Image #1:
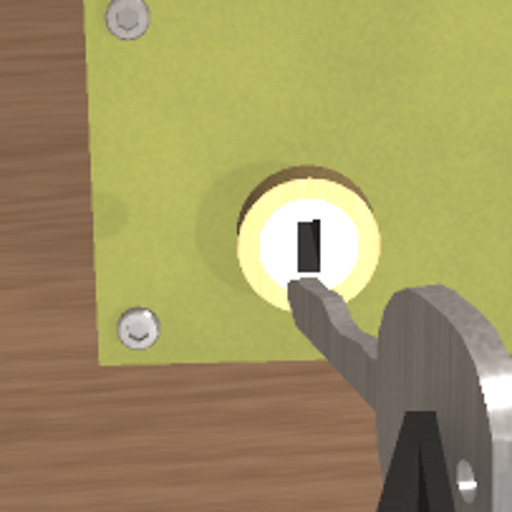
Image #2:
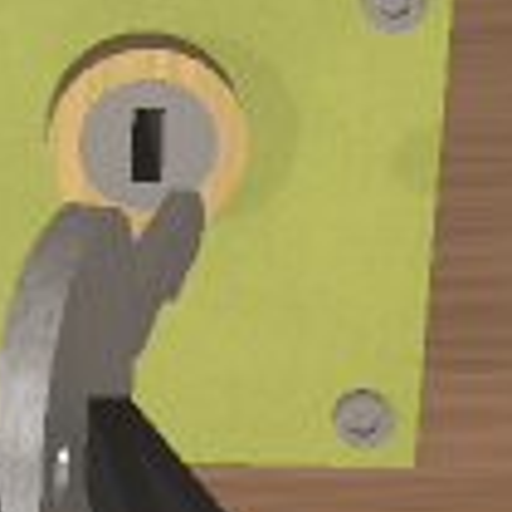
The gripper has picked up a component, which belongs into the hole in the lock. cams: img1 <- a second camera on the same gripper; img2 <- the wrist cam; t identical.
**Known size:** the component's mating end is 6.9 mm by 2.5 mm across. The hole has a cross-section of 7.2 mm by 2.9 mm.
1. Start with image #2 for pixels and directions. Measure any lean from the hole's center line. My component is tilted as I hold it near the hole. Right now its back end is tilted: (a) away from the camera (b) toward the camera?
b
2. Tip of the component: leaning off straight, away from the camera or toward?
Away
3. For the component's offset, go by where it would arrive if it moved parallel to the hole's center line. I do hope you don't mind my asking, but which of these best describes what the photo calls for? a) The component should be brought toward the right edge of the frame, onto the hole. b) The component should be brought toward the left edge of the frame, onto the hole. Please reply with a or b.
b
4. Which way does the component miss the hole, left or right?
right
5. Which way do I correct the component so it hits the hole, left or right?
left
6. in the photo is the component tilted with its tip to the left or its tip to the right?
right
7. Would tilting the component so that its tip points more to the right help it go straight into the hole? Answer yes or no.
no
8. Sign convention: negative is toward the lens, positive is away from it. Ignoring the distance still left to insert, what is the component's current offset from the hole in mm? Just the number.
1.3
